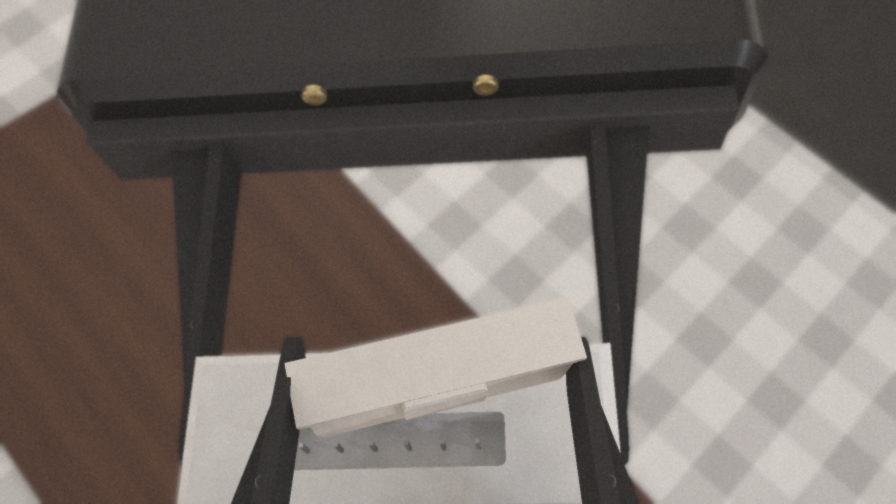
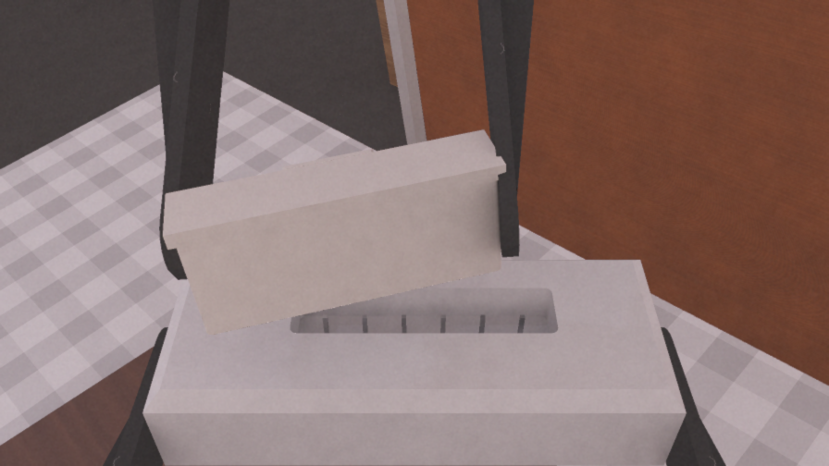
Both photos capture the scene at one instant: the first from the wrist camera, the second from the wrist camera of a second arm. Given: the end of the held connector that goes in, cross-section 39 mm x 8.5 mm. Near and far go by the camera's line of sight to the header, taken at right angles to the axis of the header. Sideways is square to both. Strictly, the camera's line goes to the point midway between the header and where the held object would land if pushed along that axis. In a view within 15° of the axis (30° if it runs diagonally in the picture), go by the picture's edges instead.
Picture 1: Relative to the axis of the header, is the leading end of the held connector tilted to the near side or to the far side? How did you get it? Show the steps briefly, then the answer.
If it were straight, the held connector would be seen about 17° from end-on
It's seen about 10° from end-on
Its tail end leans 17 - 10 = 7° to the near side, so its leading end points to the far side
Answer: far side
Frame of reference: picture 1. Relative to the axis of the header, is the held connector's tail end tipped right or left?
right
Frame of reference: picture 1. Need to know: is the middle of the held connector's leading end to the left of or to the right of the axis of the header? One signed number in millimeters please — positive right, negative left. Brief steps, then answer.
Leading end at (436, 382), header at (387, 441)
Gap along the axis ≈ 12.5 mm
Pushed straight in, it lands at (443, 403)
Its miss has a component of 67.6 px right
Scale that way ≈ 5.99 px/mm
Offset = 67.6 / 5.99 = 11.3 mm
Answer: 11.3
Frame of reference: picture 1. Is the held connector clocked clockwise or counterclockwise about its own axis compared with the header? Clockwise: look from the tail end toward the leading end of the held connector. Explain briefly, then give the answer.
Across its leading end, its midline runs from (313, 411) to (556, 353)
Matched to the header, that would run from (311, 382) to (561, 381)
So it's rolled about 13° counterclockwise
Answer: counterclockwise
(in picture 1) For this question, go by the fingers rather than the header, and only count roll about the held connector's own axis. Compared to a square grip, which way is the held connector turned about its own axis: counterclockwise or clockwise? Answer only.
counterclockwise
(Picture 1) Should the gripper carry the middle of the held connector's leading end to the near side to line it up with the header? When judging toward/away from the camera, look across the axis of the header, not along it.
yes
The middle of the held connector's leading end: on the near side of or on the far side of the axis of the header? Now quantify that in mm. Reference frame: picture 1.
1.2 mm to the far side
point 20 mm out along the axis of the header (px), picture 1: (366, 410)
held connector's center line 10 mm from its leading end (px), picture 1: (436, 369)
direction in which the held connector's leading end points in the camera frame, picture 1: [-0.01, 0.33, 0.94]
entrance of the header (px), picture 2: (423, 309)
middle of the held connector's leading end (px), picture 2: (353, 283)
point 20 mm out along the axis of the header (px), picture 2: (425, 210)
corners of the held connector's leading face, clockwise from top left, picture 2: (206, 295), (484, 234), (503, 271), (207, 337)
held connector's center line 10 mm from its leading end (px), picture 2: (342, 223)
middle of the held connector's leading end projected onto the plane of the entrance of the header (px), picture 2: (358, 342)
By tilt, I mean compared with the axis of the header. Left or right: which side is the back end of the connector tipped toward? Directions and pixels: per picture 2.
Left
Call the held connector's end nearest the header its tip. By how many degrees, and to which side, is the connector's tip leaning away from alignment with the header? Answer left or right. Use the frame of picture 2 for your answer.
5 degrees, right
